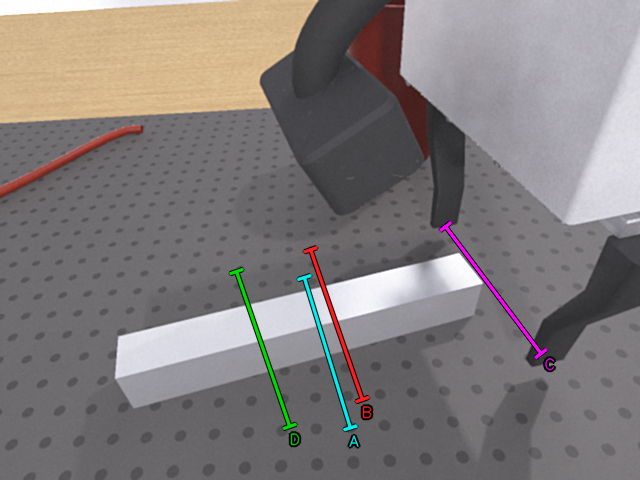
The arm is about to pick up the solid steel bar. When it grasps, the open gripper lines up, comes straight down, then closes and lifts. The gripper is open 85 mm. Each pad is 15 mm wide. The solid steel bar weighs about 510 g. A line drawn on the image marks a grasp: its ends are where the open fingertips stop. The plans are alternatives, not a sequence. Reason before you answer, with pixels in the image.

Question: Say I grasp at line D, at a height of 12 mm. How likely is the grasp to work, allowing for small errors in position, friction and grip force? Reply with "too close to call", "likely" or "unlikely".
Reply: Open fingertips: (236, 271) and (289, 426)
Way in: clear.
The fingers overlap it by 9 mm from their tips.
Width at the pads: 20 mm
Once gripped, the pads press on it about 5° from head-on.
Weight: about 510 g
Center of mass: (308, 325), 22 mm horizontally from the middle of where it's gripped
The pads can hold that.
Answer: likely

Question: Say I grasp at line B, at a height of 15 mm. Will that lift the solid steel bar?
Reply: Open fingertips: (310, 249) and (362, 399)
Way in: clear.
The fingers overlap it by 7 mm from their tips.
Width at the pads: 20 mm
Once gripped, the pads press on it head-on.
Weight: about 510 g
Center of mass: (308, 325), 11 mm horizontally from the middle of where it's gripped
The pads can hold that.
Answer: Yes.
